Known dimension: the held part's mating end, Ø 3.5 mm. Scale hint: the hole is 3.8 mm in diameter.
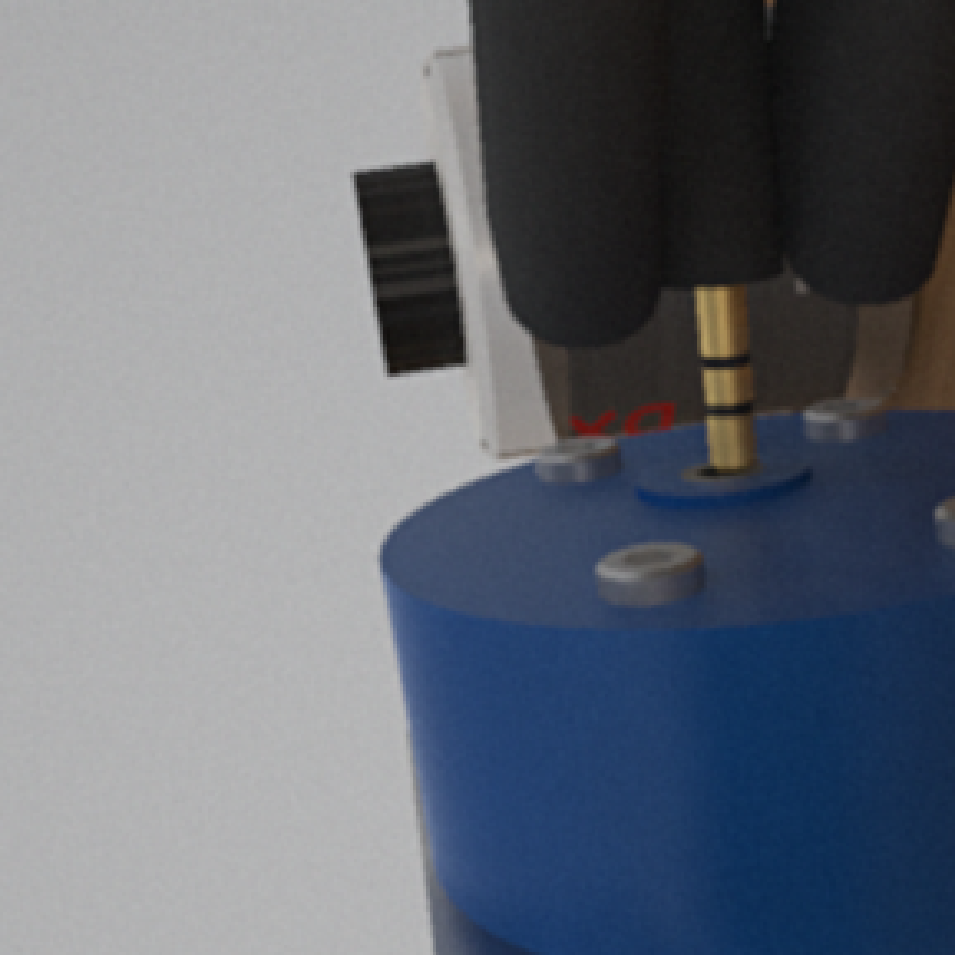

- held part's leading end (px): x=735, y=467
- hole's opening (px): x=722, y=471
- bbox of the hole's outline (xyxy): [697, 464, 746, 477]
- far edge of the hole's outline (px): x=721, y=465
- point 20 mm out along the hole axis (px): x=695, y=194
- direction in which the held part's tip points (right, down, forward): [0.11, 0.90, 0.41]
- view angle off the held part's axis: 76°
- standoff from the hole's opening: 0.2 mm
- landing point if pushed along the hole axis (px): x=735, y=470
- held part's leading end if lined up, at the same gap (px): x=722, y=468
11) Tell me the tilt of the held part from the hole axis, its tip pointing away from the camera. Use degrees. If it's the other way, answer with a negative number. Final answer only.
+1
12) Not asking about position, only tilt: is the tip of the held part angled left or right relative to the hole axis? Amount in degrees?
left, 1°
